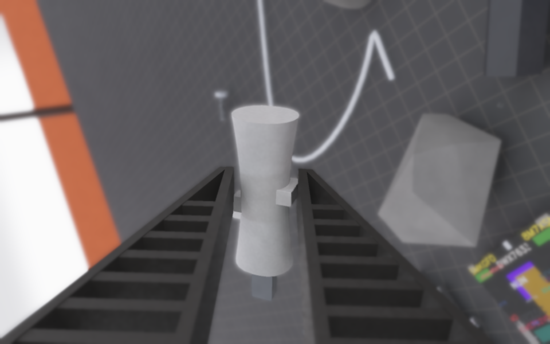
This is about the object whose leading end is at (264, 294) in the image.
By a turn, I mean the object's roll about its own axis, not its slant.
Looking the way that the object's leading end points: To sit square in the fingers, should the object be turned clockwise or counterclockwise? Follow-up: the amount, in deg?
counterclockwise, 19°
